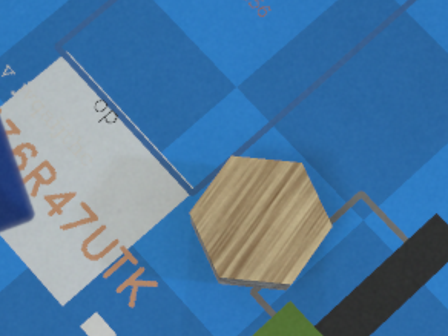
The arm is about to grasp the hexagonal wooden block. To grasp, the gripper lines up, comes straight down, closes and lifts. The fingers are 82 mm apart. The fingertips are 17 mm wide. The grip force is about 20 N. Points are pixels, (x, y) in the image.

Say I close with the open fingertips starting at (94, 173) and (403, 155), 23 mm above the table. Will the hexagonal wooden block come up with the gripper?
No
